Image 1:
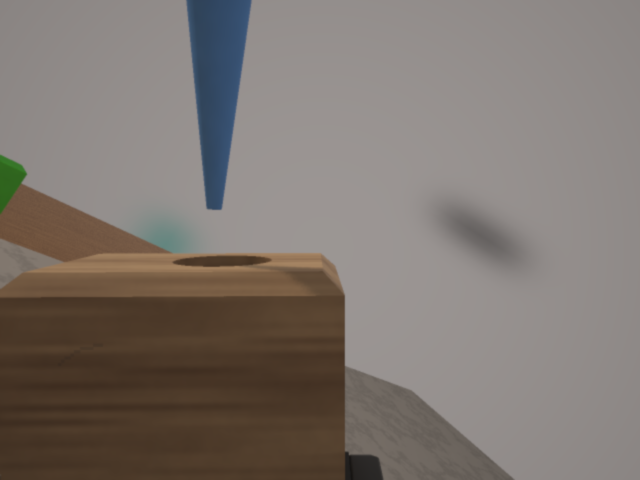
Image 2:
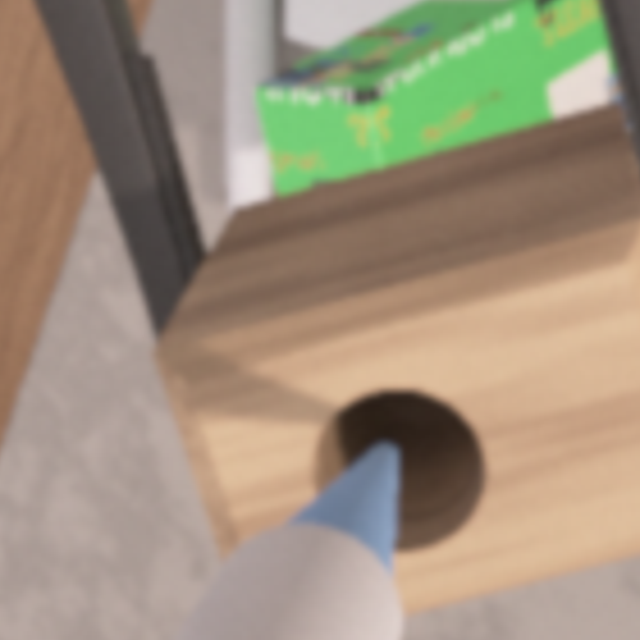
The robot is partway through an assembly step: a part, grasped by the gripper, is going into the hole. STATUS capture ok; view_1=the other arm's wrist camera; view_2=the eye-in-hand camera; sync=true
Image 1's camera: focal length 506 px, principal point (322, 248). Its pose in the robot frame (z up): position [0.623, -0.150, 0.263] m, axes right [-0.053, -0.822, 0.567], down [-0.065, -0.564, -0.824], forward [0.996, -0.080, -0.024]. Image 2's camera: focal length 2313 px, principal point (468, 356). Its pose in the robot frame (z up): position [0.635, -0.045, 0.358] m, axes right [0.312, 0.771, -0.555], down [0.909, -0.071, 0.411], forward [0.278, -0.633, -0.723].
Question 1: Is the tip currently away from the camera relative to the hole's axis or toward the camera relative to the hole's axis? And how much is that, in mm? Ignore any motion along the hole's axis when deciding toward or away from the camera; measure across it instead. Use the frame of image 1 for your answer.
Toward, 3 mm
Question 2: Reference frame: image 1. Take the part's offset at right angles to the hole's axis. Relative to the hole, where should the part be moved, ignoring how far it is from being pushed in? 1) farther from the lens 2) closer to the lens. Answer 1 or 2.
1
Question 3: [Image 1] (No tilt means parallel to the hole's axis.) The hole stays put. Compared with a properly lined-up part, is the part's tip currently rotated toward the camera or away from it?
The tip is rotated 4° away from the camera.
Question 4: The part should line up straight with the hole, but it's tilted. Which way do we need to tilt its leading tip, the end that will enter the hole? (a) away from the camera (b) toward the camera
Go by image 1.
b
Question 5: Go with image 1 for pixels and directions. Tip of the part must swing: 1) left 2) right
2
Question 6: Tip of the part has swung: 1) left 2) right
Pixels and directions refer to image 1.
1
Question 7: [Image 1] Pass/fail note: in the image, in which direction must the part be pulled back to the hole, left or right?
Right
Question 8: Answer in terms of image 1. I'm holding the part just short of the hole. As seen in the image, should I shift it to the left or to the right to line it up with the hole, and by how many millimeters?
To the right, 1 mm
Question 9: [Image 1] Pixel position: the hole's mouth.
(223, 260)
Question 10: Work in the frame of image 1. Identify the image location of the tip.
(214, 209)
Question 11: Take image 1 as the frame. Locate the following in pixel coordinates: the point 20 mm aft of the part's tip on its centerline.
(218, 18)
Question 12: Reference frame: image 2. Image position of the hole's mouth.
(399, 471)
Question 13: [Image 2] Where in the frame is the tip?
(385, 456)
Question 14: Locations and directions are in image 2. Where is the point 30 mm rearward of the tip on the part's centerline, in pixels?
(306, 614)
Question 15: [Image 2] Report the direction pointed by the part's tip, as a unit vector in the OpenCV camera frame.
[0.10, -0.22, 0.97]
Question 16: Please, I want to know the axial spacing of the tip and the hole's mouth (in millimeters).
6 mm
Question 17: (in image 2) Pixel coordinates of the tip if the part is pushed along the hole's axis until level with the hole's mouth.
(390, 427)
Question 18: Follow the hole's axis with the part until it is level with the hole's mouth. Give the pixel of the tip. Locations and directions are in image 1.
(215, 263)
